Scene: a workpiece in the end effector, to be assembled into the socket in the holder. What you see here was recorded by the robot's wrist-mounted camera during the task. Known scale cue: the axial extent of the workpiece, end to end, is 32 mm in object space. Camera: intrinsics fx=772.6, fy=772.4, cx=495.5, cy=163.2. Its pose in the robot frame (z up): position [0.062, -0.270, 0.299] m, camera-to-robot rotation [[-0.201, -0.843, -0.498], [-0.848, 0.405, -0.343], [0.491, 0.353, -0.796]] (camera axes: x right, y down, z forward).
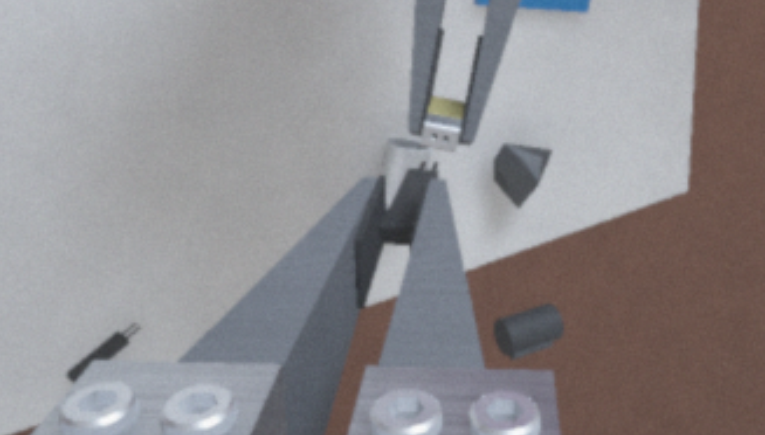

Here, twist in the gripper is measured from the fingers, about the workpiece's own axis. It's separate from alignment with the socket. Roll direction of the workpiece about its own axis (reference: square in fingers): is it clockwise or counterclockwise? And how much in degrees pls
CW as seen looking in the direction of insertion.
Unclear from this view: somewhere between 31° clockwise and 5° counterclockwise. I'd look again from closer, or from another side.
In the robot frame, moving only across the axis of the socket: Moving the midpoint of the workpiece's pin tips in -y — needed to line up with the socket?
Yes
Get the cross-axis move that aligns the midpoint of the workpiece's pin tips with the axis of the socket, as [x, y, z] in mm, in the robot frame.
[0.9, -1.2, 0.5]
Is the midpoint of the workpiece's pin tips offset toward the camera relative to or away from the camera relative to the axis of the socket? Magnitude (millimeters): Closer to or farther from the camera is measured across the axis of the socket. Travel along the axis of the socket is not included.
Away, 1.4 mm
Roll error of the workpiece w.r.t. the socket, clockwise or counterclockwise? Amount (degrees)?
Unclear from this view: probably between 2° counterclockwise and 37° counterclockwise. I'd look again from closer, or from another side.
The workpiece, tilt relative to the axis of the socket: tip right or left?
Right
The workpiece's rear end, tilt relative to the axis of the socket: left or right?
Left
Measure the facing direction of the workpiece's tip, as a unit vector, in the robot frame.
[-0.15, -0.54, -0.82]
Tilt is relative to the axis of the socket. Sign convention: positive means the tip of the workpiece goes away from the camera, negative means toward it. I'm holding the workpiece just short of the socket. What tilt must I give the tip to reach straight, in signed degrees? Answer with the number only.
4
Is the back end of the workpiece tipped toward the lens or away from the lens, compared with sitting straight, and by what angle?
Away from the lens, 4°
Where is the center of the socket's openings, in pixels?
(439, 137)
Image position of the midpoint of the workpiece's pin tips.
(429, 163)
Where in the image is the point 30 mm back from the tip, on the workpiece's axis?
(400, 231)
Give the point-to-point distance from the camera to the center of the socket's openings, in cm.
17.0 cm
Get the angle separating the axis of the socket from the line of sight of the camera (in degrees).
18°
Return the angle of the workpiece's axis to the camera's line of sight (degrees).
25°
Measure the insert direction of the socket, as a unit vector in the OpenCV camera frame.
[0.01, -0.34, 0.94]
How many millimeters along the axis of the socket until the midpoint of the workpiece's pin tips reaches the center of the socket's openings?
13.3 mm
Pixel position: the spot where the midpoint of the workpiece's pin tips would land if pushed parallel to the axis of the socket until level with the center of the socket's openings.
(435, 143)
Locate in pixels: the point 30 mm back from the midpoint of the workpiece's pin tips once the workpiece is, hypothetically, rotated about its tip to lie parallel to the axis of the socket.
(414, 223)
